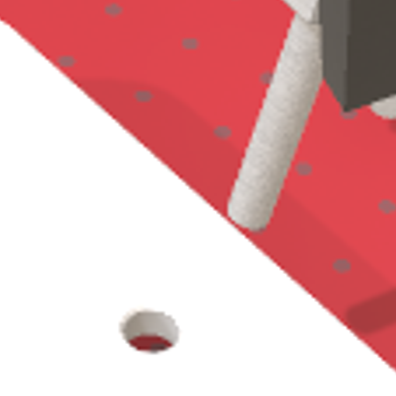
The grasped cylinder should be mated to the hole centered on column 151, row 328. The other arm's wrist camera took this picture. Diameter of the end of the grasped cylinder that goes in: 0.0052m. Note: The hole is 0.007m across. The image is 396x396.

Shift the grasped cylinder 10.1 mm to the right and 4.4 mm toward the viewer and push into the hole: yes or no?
No. That move goes the wrong way. Tilt the grasped cylinder's back end 10° to the left and 5° toward the viewer, pivoting on its tip. Shift the grasped cylinder 10.1 mm to the left and 4.4 mm toward the viewer. Then slide it straight in.
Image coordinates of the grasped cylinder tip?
[248, 213]
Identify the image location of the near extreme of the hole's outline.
[149, 349]
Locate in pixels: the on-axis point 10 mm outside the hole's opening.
[156, 271]
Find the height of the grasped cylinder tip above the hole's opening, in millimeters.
16.2 mm
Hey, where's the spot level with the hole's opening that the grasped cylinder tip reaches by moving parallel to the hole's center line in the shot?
[236, 309]
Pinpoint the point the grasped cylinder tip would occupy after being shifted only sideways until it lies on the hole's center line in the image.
[159, 233]
